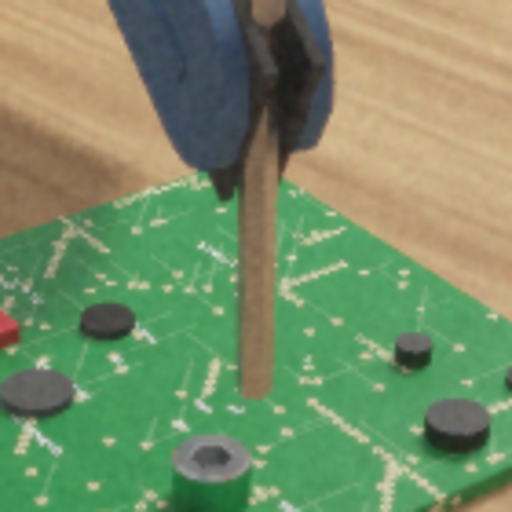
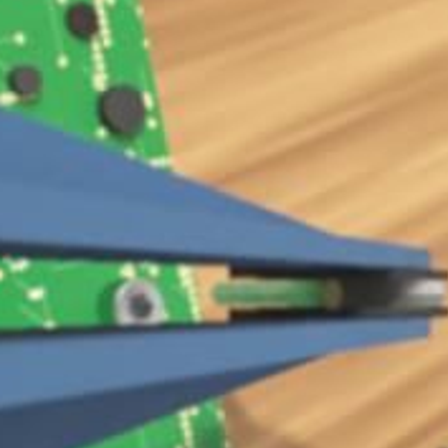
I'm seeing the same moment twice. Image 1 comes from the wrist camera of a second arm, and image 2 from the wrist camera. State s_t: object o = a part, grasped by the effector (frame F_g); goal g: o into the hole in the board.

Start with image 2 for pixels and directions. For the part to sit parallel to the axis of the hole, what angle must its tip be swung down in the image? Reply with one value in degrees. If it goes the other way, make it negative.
0
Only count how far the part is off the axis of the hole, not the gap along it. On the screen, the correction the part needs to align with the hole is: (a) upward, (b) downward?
(b) downward
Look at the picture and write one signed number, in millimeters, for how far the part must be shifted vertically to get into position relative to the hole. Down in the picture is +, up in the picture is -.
+2 mm
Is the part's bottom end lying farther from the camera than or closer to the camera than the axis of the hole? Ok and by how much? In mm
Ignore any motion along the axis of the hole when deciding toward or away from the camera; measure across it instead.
farther, 6 mm
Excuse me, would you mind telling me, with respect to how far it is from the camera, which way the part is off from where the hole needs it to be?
Too far from the camera
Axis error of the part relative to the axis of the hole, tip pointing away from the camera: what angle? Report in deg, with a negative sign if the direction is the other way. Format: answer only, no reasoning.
0
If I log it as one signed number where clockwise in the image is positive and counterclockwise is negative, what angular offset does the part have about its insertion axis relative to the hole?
13°
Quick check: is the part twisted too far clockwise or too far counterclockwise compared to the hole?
clockwise
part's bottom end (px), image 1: (254, 391)
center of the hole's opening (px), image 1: (211, 454)
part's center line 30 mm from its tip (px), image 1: (258, 102)
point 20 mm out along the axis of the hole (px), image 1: (213, 277)
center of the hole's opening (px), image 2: (141, 307)
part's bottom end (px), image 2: (220, 293)
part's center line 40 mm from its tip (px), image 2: (427, 293)
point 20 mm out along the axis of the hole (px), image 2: (227, 307)
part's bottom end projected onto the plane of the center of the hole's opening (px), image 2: (176, 294)
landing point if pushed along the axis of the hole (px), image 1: (252, 482)
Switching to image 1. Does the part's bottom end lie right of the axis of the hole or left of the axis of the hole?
right
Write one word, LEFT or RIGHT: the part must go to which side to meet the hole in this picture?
LEFT
